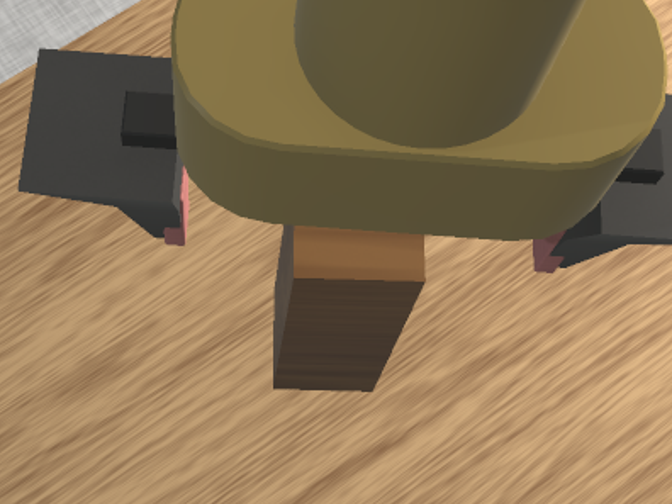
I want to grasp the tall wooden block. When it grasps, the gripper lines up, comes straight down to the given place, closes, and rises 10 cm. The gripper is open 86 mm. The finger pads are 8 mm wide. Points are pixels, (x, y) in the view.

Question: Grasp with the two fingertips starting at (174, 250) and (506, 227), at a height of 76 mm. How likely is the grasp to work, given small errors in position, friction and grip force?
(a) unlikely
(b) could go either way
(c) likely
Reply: c
